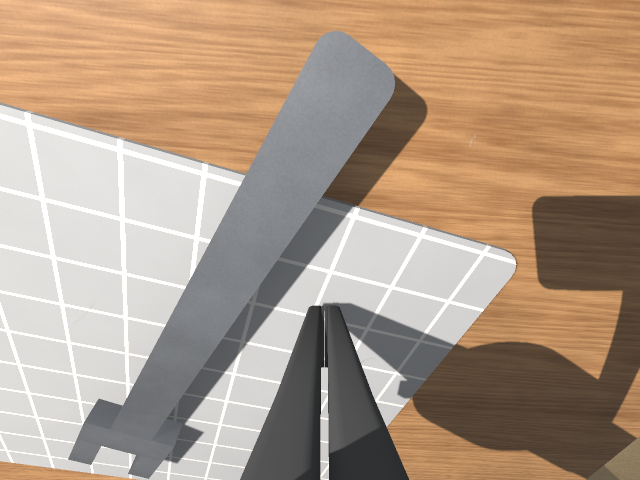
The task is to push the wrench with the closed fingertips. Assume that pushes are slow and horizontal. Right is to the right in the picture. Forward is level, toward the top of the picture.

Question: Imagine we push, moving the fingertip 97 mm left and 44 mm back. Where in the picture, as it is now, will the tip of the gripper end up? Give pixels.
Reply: [141, 366]

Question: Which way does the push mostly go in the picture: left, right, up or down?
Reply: left

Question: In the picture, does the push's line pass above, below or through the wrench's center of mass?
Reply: Through it

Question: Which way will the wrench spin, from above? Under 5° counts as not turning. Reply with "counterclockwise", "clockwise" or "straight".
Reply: straight
